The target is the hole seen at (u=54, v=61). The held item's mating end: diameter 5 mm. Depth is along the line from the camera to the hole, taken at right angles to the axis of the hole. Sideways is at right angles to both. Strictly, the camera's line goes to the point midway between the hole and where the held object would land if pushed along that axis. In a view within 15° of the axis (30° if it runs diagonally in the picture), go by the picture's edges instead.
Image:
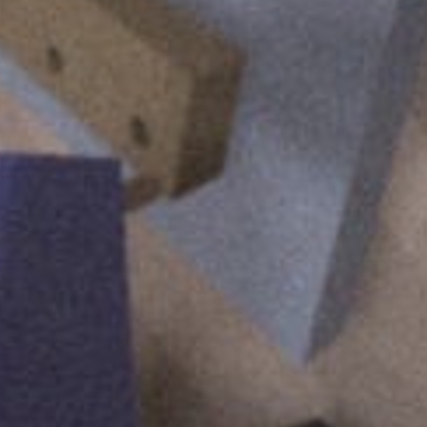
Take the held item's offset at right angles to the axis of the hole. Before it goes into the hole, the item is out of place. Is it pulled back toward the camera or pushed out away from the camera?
Pulled back
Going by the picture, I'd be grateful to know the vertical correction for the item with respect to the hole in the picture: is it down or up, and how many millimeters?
Up, 27 mm
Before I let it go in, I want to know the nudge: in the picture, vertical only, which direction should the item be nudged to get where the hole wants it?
Up
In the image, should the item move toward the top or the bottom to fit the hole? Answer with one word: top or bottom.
top
